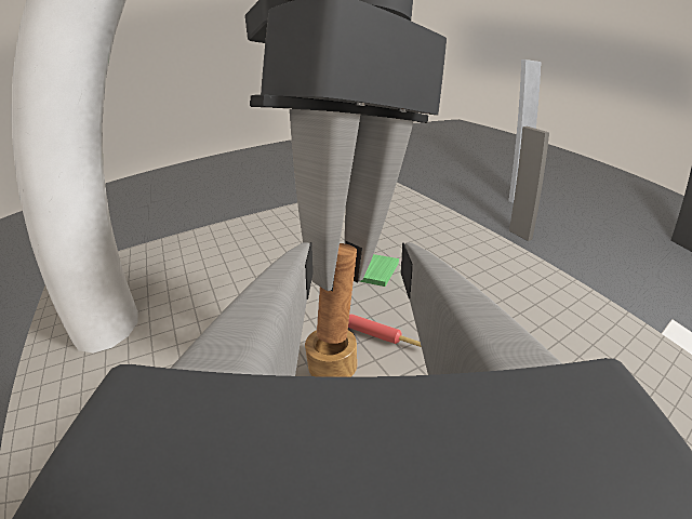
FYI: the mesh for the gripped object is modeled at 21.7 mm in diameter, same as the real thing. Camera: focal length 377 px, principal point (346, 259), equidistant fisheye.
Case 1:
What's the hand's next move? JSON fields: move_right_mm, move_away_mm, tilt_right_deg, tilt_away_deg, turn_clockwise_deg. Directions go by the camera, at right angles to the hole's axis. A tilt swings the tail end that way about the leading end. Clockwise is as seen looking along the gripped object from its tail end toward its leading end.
{"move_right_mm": -1.4, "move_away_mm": 1.9, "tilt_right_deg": -9, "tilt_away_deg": -8, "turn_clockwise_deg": 0}
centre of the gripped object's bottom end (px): (331, 334)
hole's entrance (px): (330, 342)
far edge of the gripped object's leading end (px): (330, 326)
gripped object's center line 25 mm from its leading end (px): (334, 304)
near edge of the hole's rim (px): (331, 353)
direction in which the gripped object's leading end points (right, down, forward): [-0.09, 0.92, 0.37]
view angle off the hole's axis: 47°
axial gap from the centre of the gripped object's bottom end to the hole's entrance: 9.3 mm
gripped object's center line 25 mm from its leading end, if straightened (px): (329, 307)
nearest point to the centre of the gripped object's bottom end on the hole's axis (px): (329, 333)
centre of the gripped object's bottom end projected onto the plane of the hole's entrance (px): (332, 344)
